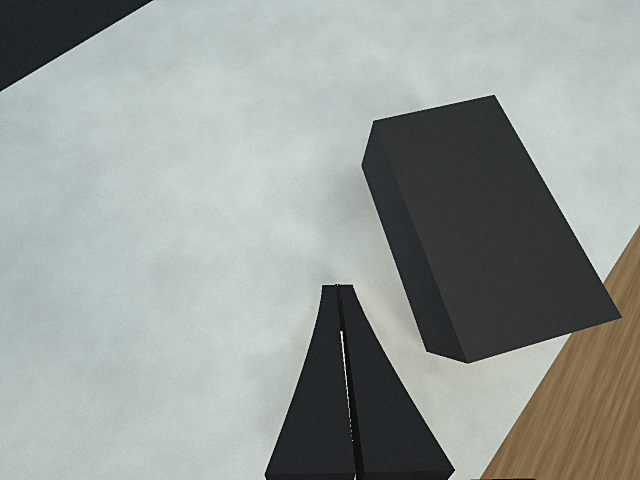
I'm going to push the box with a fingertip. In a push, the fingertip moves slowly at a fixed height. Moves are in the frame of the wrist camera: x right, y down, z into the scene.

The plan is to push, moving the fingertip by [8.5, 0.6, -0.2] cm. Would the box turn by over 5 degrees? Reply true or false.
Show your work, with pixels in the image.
The push goes from [337, 288] to [496, 300].
In the image, it goes mostly right.
The center of mass is at [460, 223]. Projected to the push's height, it's at [450, 230].
The push's line passes below the center of mass.
Pushing right, below the center of mass, turns it counterclockwise.
Answer: true

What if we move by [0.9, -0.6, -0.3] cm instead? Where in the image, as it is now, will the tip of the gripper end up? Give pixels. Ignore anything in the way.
[353, 278]

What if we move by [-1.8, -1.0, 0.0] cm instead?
[303, 269]
